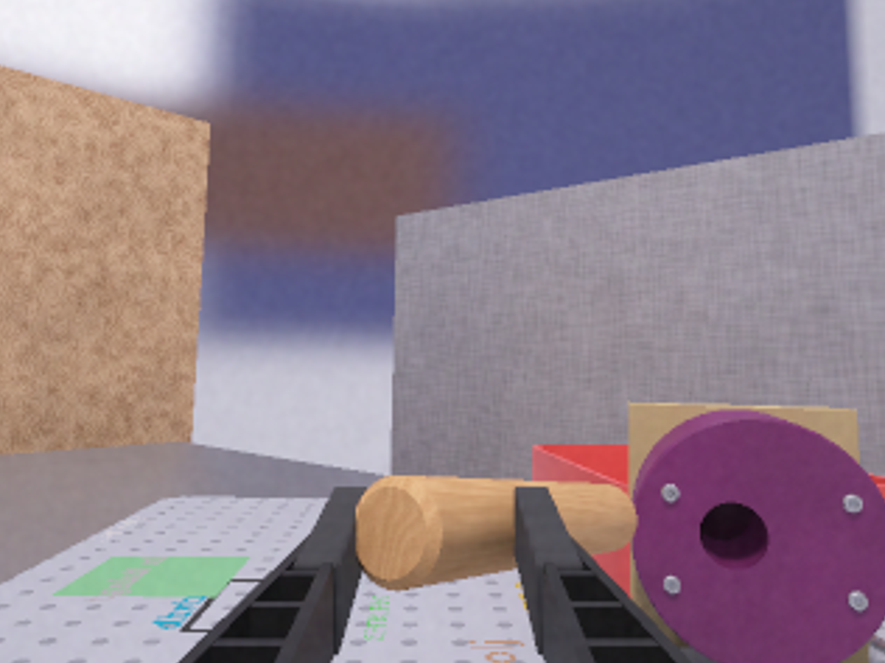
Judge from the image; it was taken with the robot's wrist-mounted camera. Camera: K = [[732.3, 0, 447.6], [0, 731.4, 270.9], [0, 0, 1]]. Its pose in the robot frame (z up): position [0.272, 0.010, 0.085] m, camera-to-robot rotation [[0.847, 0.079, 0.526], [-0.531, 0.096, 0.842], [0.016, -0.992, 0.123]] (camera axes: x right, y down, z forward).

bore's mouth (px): (733, 535)
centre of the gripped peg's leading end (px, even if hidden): (607, 517)
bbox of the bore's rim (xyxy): [699, 502, 768, 569]
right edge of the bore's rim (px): (768, 537)
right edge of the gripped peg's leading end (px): (632, 518)
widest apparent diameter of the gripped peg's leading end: 54 px
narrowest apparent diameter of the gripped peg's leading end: 48 px
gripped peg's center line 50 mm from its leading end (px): (526, 522)
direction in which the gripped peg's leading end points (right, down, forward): [0.51, 0.25, 0.82]
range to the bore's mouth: 21.6 cm
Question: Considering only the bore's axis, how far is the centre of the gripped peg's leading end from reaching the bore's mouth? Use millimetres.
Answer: Hard to tell when looking along the axis: probably 0 to 22 mm. A side view would settle it.
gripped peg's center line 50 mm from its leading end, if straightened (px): (597, 567)
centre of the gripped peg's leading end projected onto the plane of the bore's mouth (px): (608, 511)
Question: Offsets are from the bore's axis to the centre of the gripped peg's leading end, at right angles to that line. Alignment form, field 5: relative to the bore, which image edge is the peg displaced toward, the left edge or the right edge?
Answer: Left edge
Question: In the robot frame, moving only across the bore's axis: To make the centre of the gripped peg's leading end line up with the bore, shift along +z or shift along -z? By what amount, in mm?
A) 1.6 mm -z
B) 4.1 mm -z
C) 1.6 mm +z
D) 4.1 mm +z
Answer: B
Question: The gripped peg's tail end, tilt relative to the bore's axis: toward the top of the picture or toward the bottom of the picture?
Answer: up
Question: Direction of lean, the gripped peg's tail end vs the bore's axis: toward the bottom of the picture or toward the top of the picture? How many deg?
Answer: up, 8°
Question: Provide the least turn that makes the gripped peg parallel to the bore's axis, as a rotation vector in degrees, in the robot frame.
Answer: [6, -6, 17]
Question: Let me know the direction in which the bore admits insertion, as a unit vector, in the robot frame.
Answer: [0.73, 0.69, 0.00]
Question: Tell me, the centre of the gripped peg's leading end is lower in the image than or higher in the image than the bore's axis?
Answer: higher
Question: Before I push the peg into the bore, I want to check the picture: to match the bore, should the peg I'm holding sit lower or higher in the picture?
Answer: lower
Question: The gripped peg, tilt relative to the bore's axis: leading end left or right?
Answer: right
